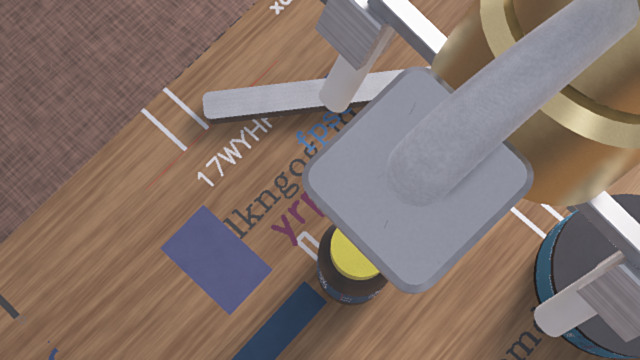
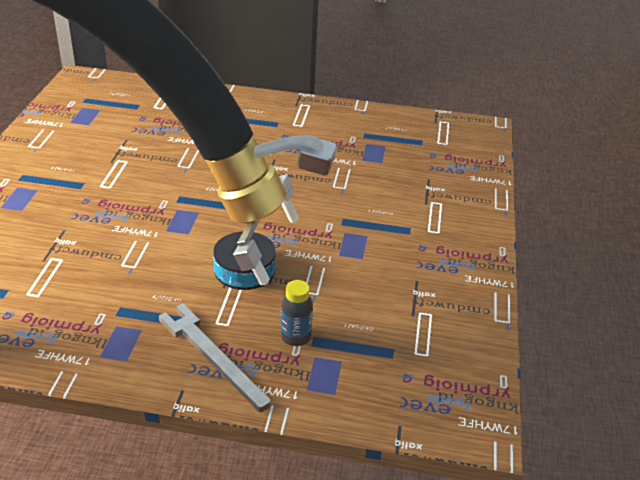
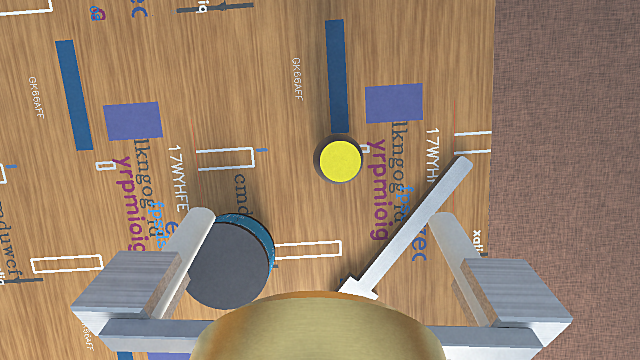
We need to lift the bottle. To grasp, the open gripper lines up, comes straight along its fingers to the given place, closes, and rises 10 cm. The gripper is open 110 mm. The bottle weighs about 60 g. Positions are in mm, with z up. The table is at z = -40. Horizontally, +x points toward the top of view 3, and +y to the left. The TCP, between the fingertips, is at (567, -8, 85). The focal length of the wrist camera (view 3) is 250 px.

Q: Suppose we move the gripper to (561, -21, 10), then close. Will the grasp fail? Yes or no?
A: Yes
